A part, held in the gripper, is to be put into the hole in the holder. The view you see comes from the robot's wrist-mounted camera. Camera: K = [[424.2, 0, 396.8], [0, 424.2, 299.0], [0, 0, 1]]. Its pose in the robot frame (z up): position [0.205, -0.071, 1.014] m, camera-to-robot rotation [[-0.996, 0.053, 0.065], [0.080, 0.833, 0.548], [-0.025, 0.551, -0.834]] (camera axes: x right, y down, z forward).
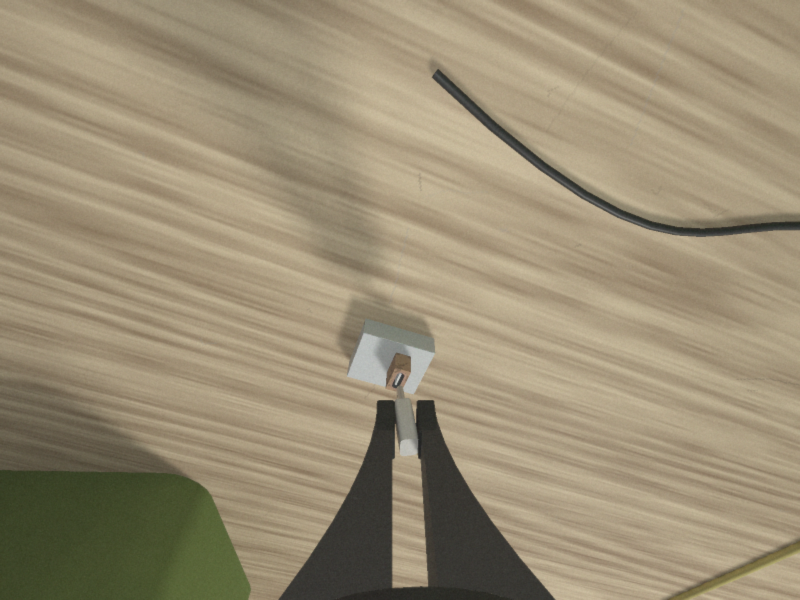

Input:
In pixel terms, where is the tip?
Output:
[399, 392]
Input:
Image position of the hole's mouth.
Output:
[398, 380]
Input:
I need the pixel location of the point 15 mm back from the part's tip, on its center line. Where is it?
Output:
[405, 424]
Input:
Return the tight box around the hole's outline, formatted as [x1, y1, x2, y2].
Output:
[391, 372, 404, 388]
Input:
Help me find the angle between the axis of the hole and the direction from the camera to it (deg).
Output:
44.3 degrees
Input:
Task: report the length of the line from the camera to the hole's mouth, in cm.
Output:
17.9 cm
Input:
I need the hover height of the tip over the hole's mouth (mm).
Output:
8.1 mm
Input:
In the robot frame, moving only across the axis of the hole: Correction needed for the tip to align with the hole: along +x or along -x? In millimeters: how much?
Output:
+x, 1.0 mm
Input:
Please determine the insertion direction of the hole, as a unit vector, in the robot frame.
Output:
[0.00, 0.00, -1.00]
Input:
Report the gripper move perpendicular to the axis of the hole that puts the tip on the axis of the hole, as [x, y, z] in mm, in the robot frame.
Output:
[1.0, 1.7, 0.0]
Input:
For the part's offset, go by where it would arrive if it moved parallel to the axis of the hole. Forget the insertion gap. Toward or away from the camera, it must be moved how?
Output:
Away from the camera
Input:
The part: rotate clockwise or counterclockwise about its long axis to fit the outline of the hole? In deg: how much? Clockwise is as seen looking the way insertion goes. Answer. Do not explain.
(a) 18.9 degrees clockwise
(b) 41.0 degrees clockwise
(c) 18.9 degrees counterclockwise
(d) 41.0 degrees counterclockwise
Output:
a
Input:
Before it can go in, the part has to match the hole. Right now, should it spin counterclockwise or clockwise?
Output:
clockwise
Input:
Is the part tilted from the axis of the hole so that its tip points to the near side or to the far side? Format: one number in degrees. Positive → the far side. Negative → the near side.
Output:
-4.6
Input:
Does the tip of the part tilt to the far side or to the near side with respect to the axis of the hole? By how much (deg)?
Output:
near side, 4.6 degrees
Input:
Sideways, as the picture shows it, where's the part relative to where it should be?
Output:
Too far right
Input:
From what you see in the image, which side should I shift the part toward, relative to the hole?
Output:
The left
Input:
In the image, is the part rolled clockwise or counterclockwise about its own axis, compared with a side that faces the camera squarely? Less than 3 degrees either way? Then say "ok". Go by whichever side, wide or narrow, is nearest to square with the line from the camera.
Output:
clockwise
